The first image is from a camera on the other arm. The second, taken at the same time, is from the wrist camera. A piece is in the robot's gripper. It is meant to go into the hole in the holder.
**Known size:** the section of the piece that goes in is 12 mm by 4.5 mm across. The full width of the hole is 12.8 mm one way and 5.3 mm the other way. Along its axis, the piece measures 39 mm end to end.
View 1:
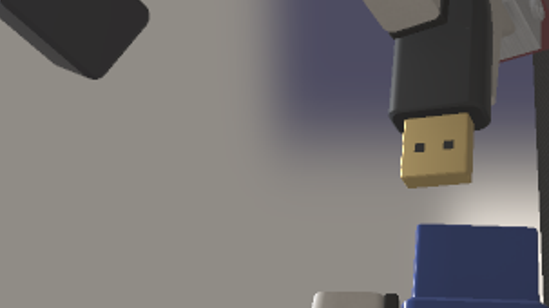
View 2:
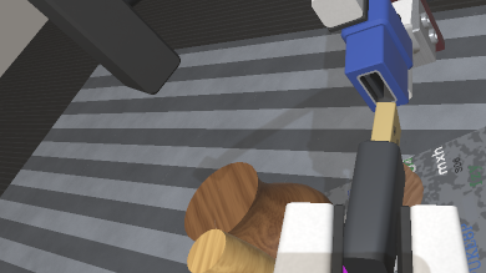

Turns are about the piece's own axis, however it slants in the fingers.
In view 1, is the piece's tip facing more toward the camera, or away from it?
Toward

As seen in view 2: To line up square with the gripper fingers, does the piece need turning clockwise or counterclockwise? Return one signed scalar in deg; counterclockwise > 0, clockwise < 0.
-10.9

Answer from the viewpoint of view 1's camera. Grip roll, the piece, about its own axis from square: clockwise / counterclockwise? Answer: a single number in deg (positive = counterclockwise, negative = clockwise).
-10.9

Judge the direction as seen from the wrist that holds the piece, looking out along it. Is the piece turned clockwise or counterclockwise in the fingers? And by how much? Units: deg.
10.9° counterclockwise
